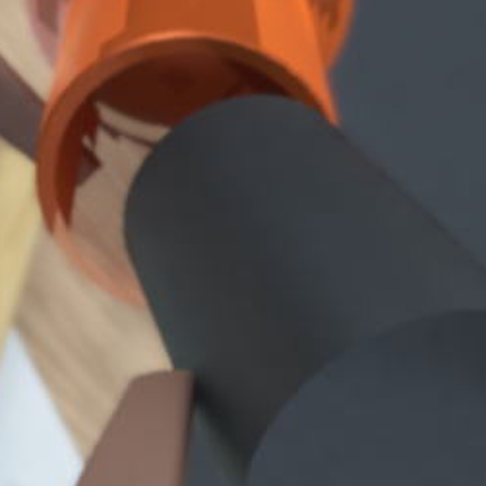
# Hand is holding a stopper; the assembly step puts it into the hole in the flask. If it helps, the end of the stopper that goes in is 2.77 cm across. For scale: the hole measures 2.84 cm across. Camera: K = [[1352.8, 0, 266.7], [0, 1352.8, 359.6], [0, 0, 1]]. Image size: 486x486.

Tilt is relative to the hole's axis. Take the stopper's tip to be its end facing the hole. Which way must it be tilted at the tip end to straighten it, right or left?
right
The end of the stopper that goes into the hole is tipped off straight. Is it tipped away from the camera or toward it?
toward
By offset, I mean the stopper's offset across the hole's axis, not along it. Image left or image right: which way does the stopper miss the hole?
Image right
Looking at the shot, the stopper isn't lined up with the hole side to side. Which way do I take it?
Left
